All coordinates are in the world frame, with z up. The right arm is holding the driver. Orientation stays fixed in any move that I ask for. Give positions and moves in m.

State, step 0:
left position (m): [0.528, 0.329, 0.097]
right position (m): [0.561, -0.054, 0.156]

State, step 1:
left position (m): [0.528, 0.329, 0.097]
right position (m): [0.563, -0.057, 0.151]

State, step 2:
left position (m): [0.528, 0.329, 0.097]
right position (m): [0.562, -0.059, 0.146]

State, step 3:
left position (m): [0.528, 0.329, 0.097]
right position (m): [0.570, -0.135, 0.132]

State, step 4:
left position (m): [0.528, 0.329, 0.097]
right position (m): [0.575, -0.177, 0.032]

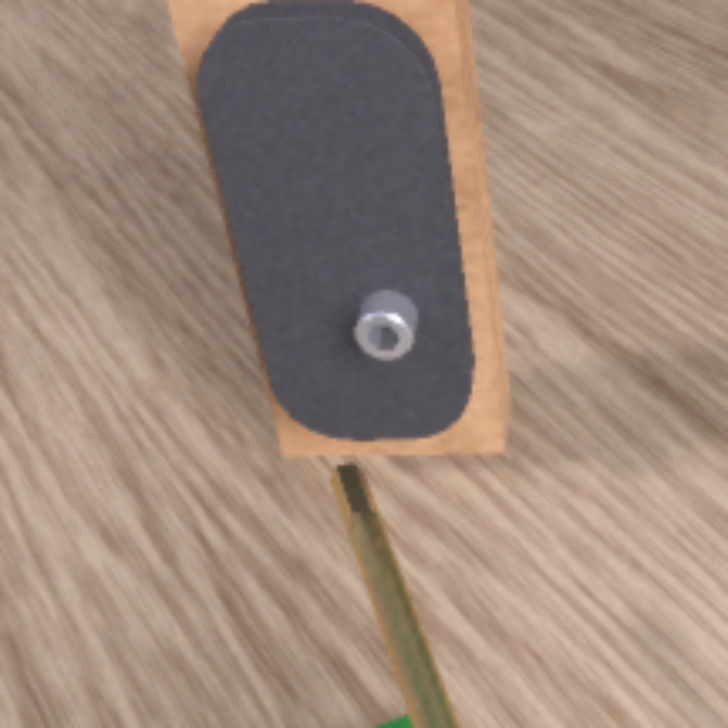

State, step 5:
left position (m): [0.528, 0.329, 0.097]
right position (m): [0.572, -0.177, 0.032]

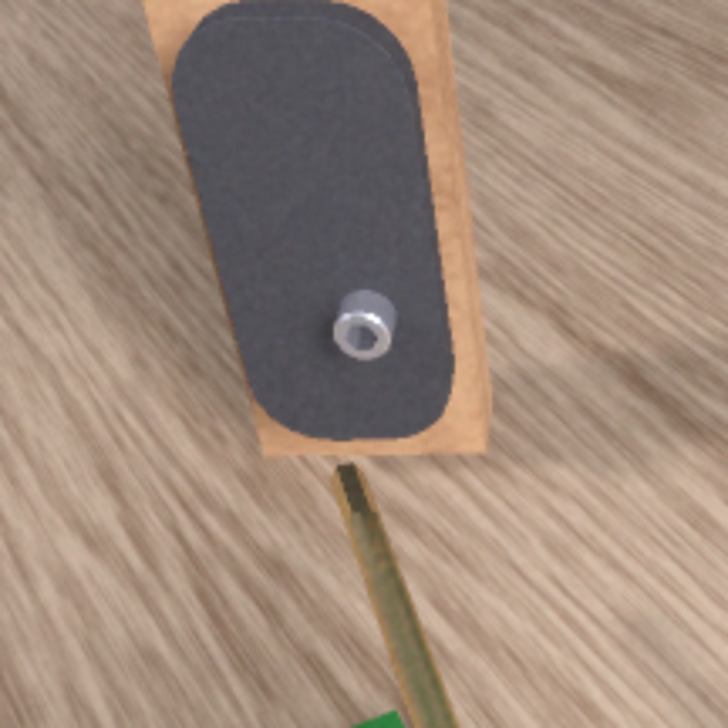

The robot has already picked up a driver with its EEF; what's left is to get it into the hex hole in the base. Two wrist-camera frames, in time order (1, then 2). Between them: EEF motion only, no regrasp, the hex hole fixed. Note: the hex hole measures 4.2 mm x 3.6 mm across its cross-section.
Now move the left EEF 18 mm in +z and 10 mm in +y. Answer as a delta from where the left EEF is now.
[0.000, 0.010, 0.018]
